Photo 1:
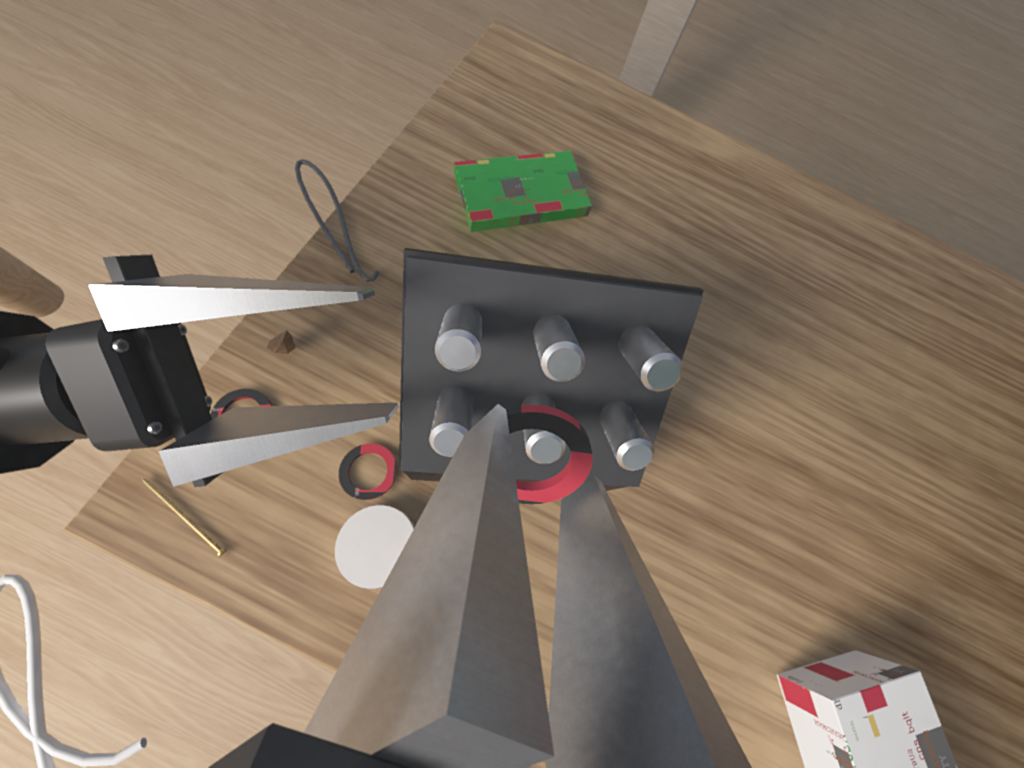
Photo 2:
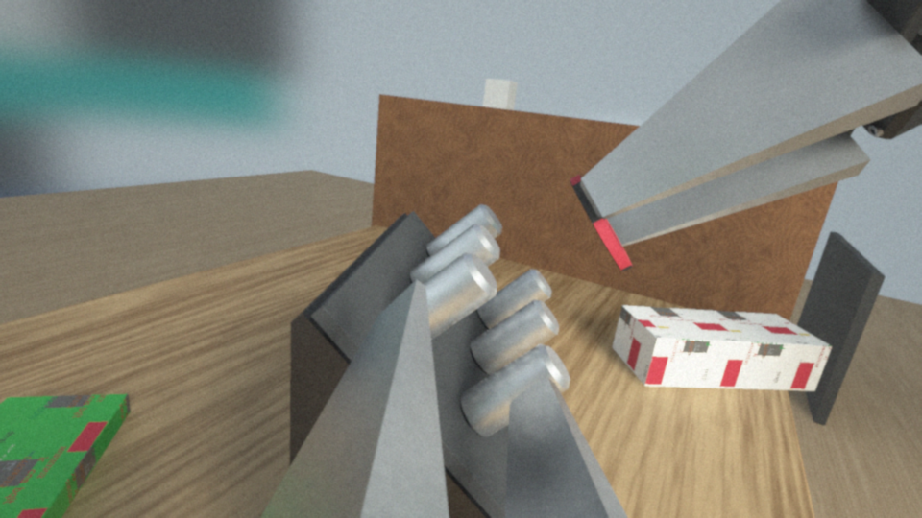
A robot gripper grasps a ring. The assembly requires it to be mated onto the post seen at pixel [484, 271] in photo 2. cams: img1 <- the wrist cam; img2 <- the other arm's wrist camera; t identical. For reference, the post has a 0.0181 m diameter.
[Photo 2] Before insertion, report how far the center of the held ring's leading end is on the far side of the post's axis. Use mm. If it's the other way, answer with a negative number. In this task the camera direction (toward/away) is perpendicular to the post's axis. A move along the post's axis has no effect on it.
32.1
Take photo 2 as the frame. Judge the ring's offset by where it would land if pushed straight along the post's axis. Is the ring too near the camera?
No
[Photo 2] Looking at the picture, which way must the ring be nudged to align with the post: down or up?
Up
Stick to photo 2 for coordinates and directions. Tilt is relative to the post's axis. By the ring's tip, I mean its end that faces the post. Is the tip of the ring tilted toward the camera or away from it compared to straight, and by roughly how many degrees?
Away from the camera, 2°
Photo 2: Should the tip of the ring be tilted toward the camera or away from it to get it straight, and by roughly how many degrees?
Toward the camera, 2°
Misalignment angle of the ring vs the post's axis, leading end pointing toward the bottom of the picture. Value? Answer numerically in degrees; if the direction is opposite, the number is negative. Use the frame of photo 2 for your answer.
-6
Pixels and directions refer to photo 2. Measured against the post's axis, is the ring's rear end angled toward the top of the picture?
No
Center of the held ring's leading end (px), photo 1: (531, 453)
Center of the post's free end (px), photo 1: (457, 352)
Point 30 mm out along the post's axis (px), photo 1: (451, 388)
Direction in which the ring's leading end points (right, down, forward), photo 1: [0.01, -0.51, 0.86]
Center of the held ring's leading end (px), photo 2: (596, 225)
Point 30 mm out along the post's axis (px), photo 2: (558, 218)
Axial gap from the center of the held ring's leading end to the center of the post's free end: 38.0 mm
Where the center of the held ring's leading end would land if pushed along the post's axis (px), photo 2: (514, 281)
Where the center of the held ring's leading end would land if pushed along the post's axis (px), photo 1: (523, 398)
